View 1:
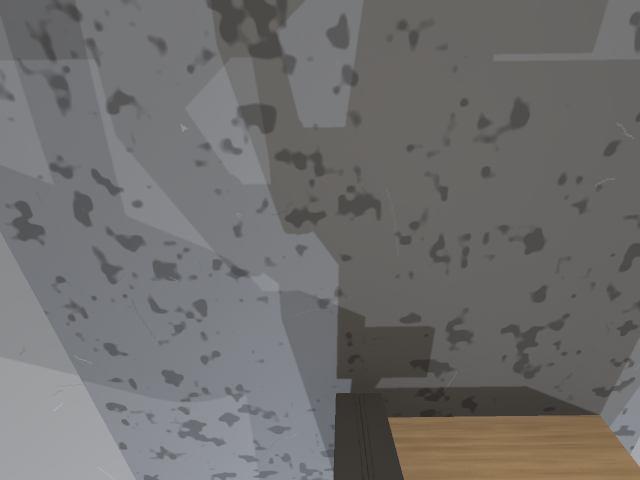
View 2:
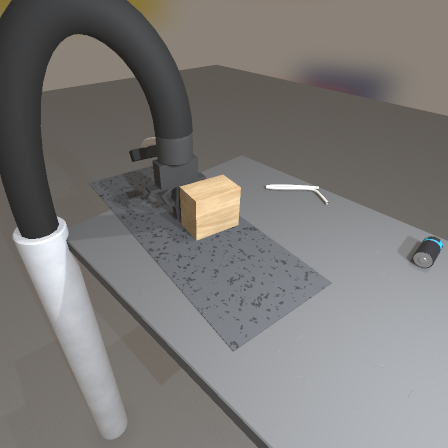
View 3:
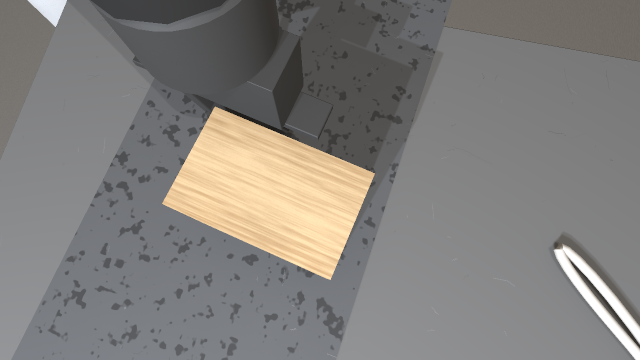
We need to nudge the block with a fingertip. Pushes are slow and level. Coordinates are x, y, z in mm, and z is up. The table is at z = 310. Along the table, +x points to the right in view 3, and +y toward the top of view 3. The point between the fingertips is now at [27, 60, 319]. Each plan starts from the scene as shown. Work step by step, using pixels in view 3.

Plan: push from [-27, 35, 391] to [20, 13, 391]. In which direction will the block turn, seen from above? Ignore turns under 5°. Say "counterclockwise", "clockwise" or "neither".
Center of mass: [277, 203]
Path: [136, 128] to [216, 166]
Looking along the push, its line passes 1 mm right of the center of mass.
That leaves almost no lever to turn it.
Answer: neither

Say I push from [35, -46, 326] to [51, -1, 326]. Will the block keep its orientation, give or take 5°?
Center of mass: [277, 203]
Path: [256, 274] to [281, 210]
The line of the push goes through the center of mass.
That leaves almost no lever to turn it.
Answer: Yes.
